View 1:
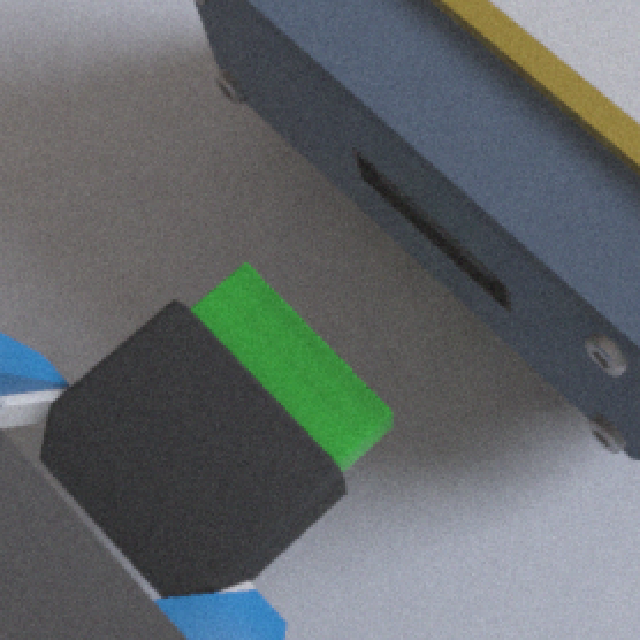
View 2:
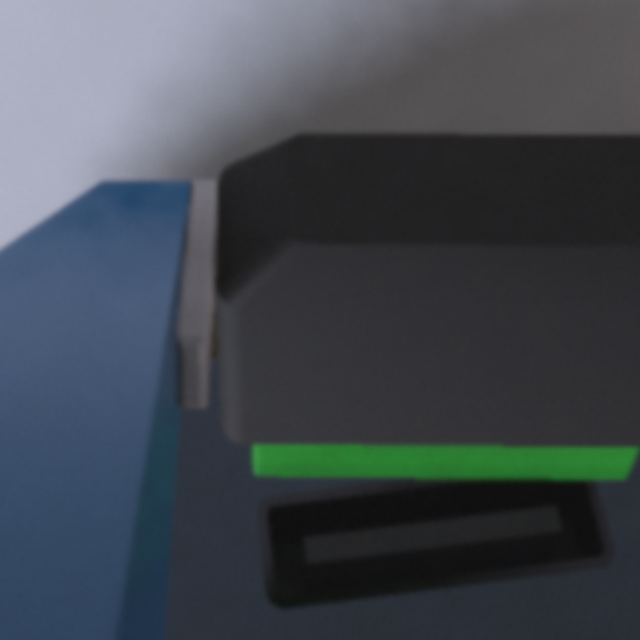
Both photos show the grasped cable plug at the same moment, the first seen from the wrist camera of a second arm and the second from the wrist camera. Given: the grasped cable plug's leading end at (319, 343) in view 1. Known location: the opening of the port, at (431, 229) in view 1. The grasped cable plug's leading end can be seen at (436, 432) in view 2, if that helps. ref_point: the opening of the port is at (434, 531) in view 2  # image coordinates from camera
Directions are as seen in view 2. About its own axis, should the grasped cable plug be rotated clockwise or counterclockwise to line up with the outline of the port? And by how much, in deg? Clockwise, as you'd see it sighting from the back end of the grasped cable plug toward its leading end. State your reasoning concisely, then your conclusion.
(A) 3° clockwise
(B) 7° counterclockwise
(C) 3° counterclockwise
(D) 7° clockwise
Across its leading end, its midline runs from (253, 430) to (620, 433)
Matched to the port, that would run from (254, 454) to (614, 410)
So it's rolled about 7° clockwise
=> B

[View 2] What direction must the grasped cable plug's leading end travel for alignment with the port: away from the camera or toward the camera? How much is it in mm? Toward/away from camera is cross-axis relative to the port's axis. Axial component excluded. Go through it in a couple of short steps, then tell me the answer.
View 2: leading end at (436, 432), port at (434, 531)
View 1: leading end at (319, 343), port at (431, 229)
Let g be the gap along the axis, d the offset away from view 2's camera, and s the offset to the right in view 2
s ≈ -1.6 mm
In view 2 it looks 7.4 mm out along the axis: 0.33 g + 0.94 d + 0.01 s = 7.4
In view 1 it looks 23.2 mm out along the axis: 0.97 g + 0.26 d = 23.2
Solving: g = 24.1 mm, d = -0.6 mm
=> away, 0.6 mm

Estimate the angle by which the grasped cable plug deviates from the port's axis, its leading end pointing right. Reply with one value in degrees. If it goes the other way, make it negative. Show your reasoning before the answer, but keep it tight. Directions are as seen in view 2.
Leading end at (436, 432)
30 mm back along its center line: (471, 261)
If it were straight, that would be at (471, 261)
The difference has a component of 0.0 px right
At about 14.2 px/mm, that's 0.0 / 14.2 = 0.0 mm
Its back end leans asin(0.0 / 30) = 0° that way
=> 0
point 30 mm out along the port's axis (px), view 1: (281, 361)
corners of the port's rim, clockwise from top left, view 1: (355, 151), (504, 286), (507, 309), (362, 177)
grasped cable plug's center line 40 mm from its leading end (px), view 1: (105, 532)
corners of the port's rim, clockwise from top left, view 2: (265, 506), (582, 467), (606, 556), (276, 599)
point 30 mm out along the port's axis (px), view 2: (463, 401)
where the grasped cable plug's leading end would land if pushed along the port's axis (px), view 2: (416, 533)
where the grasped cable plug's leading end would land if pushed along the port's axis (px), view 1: (439, 237)

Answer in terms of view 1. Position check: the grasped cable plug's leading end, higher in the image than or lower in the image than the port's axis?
lower

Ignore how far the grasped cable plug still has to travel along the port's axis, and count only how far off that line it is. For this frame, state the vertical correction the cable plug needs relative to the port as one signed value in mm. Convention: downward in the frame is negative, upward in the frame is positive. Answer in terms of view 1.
+1.7 mm

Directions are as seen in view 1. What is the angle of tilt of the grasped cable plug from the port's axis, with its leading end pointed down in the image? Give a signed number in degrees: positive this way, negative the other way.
0
